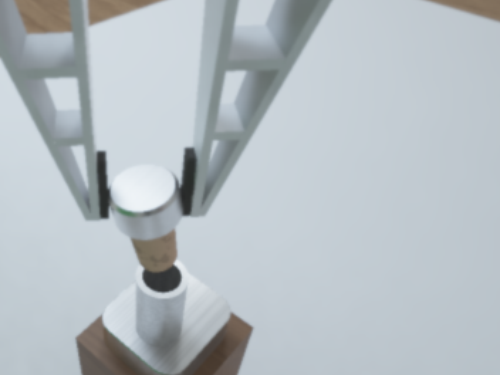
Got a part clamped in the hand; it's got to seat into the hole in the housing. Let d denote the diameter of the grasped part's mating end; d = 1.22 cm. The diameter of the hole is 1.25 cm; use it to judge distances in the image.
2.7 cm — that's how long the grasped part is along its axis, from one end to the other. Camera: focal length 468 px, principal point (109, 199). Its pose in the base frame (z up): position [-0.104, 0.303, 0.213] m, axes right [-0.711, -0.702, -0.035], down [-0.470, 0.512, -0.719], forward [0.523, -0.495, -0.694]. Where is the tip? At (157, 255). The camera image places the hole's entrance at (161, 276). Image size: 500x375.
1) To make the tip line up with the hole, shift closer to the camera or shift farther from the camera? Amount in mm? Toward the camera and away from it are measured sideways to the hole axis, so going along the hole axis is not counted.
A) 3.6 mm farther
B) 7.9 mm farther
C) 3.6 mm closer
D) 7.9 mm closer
B

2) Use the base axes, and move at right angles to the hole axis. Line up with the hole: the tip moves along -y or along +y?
-y

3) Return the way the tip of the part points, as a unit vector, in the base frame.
[-0.10, -0.14, -0.98]

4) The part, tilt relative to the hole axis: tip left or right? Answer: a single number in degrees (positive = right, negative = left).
+9

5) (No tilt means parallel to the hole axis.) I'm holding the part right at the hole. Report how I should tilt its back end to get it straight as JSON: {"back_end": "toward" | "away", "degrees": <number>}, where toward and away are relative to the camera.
{"back_end": "away", "degrees": 3}

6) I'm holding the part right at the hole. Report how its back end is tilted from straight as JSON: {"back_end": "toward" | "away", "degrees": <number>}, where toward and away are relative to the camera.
{"back_end": "toward", "degrees": 3}

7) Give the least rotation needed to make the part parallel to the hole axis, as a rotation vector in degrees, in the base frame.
[8, -6, 0]

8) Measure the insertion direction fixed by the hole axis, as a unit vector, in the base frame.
[0.00, 0.00, -1.00]

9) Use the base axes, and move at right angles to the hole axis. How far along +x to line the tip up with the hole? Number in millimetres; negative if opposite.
+3.5

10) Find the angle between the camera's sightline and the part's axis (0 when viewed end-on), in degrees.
37°

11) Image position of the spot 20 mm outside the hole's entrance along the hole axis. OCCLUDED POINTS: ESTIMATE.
(164, 233)

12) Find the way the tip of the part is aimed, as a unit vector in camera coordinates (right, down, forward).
[0.20, 0.68, 0.70]

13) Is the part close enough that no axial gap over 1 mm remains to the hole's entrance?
no

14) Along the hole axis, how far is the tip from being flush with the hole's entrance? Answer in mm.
19.6 mm

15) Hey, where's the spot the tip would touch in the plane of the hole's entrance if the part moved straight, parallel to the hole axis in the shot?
(155, 296)

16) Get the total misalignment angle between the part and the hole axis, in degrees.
10°
